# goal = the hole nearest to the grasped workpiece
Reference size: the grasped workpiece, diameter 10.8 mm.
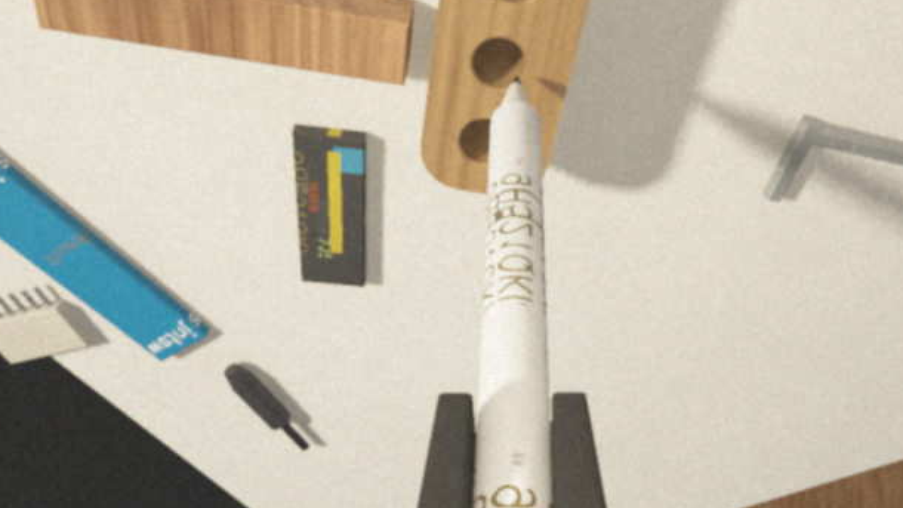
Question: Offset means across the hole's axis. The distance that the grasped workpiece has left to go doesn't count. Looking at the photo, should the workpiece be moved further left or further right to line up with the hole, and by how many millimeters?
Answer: Further left, 4.1 mm
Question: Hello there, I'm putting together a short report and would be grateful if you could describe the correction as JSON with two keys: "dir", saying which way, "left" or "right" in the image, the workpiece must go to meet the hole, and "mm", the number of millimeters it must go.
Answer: {"dir": "left", "mm": 4.1}
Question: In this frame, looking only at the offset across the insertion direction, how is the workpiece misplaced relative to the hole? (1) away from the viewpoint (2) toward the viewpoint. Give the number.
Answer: 1
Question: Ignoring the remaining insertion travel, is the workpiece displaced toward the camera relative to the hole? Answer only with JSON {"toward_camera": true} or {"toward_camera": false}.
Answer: {"toward_camera": false}
